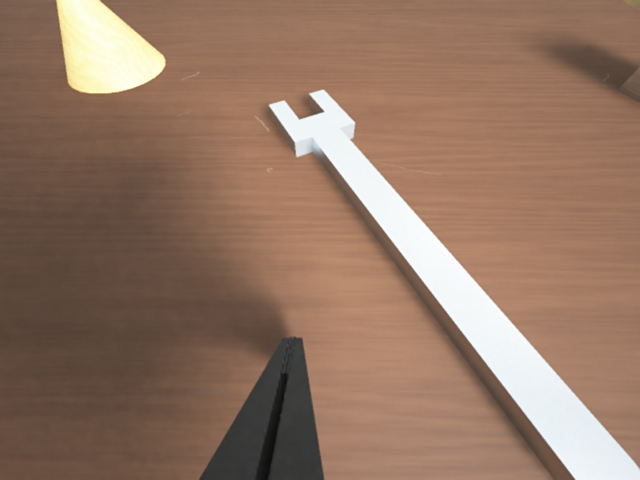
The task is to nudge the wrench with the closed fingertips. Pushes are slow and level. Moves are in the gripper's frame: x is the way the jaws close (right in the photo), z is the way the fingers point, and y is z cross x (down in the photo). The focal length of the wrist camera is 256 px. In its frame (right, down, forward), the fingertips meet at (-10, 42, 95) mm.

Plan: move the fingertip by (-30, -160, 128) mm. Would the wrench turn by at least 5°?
No

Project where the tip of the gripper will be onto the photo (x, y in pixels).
(267, 73)
